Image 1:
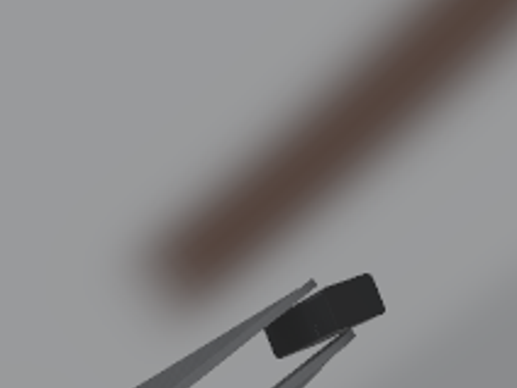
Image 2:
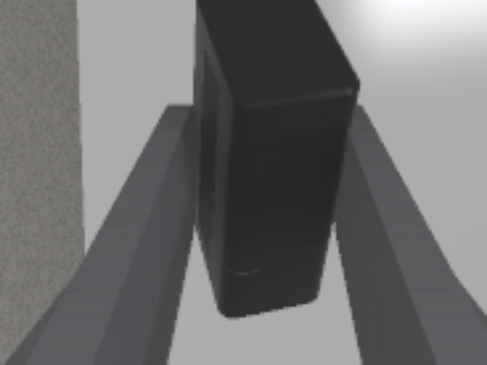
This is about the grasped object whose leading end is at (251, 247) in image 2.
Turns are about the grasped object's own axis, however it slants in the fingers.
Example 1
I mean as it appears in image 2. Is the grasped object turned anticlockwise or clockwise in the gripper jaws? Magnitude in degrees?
16 degrees anticlockwise

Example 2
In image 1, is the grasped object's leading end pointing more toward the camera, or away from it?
Toward

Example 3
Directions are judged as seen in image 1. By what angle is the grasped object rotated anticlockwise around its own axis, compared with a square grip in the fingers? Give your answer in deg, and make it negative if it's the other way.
-16

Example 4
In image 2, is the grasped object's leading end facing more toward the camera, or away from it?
Away
